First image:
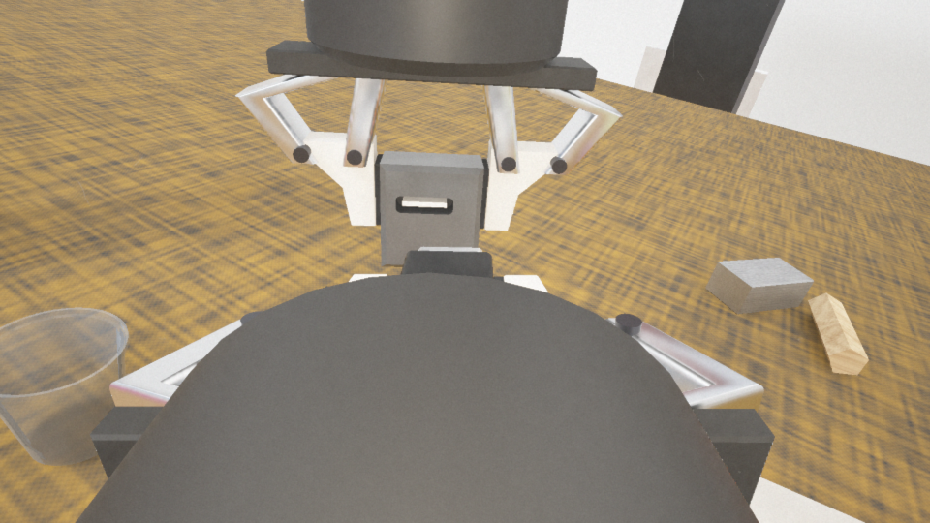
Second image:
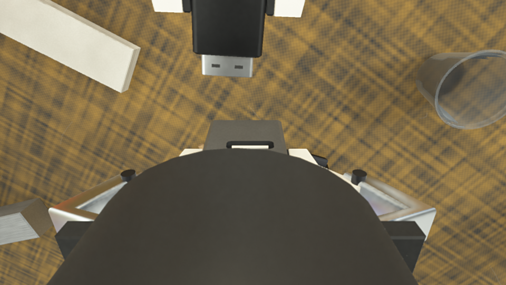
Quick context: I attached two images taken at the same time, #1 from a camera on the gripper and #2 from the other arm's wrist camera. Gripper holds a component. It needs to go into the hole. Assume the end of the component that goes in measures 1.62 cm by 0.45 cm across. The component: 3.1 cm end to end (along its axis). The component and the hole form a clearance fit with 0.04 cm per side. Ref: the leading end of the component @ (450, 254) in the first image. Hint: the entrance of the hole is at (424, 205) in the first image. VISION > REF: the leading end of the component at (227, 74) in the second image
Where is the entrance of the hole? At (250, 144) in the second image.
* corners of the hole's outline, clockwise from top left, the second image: (226, 141), (273, 141), (274, 148), (225, 148)
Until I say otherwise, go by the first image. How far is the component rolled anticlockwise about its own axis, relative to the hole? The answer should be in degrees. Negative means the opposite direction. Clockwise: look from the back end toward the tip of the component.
+2.7
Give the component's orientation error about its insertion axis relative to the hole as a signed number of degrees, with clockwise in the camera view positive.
-2.7°
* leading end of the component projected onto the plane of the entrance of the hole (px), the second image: (230, 138)
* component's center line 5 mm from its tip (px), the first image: (449, 264)
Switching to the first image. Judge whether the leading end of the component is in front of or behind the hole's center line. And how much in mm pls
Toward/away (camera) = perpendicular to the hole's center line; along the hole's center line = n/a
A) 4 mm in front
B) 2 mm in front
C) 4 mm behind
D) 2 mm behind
C
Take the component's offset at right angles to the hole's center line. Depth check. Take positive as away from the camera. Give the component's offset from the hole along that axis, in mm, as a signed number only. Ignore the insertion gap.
+4
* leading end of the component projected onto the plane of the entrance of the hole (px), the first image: (448, 219)
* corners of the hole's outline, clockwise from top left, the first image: (395, 195), (453, 198), (452, 214), (395, 212)
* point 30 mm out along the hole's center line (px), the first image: (421, 248)
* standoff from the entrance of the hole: 24 mm
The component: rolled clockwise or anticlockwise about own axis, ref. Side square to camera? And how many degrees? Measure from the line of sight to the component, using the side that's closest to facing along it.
5.6 degrees anticlockwise
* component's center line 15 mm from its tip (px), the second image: (228, 24)
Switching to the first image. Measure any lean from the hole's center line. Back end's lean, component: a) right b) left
b
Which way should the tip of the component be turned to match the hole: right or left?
Left
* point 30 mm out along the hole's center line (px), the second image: (249, 59)
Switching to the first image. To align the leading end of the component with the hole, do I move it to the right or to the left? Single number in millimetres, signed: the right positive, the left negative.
-7
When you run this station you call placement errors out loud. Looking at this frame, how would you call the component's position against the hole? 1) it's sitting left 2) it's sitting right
2
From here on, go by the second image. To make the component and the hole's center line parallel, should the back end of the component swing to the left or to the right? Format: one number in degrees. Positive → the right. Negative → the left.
-4.1
